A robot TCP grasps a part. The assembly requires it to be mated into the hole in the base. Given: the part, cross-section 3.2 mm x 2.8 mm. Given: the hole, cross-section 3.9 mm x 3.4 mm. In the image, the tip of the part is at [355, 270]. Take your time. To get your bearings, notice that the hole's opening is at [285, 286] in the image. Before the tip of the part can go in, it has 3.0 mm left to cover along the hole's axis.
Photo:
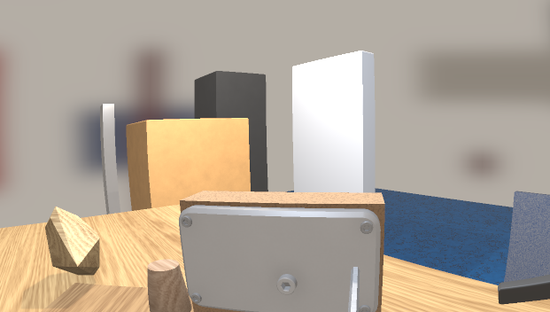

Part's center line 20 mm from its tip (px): [354, 295]
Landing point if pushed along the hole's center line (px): [355, 266]
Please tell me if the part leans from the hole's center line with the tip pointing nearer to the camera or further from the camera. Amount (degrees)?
1° nearer
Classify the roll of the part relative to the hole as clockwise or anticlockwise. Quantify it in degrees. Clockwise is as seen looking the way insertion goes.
Can't tell exactly from this view: somewhere between 16° clockwise and 18° anticlockwise. I'd look again from closer, or from another side.
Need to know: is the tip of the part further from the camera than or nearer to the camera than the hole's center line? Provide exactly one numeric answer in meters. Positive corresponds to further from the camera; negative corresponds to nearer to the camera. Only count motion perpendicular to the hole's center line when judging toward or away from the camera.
-0.0167
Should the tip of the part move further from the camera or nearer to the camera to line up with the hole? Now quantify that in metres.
0.0167 m further
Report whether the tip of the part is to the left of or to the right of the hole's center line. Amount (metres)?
0.0241 m right
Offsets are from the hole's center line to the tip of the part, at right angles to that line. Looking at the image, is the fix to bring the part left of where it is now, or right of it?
The fix is to bring it left.
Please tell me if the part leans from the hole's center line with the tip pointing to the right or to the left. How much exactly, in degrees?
1° left
